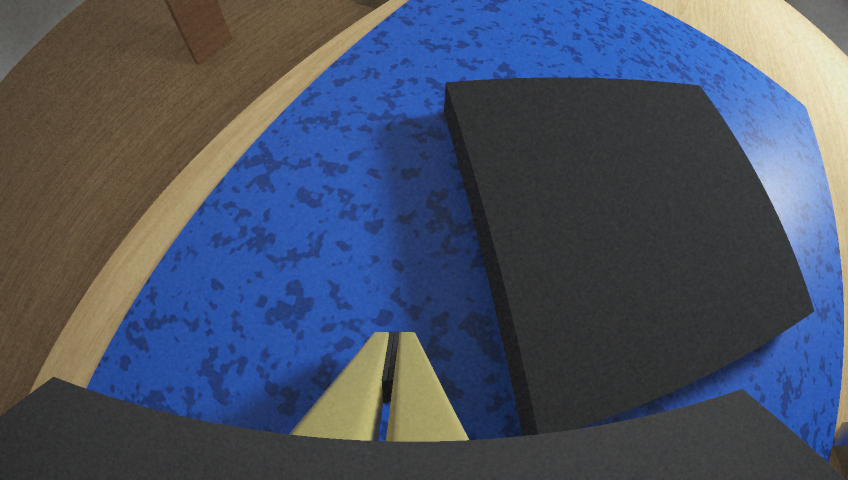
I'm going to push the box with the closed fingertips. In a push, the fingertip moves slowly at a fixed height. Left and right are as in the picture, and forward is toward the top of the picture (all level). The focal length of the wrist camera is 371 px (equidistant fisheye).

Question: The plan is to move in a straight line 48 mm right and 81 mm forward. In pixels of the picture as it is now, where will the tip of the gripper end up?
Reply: (501, 168)

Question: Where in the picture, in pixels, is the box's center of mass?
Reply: (654, 208)

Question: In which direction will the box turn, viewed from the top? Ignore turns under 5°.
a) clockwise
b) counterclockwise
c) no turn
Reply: a
